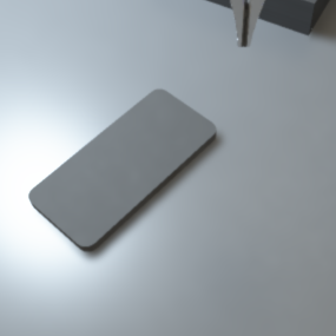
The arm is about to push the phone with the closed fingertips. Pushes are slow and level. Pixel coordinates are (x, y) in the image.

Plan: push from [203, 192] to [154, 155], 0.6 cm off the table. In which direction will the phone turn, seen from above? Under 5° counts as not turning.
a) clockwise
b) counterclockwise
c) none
b
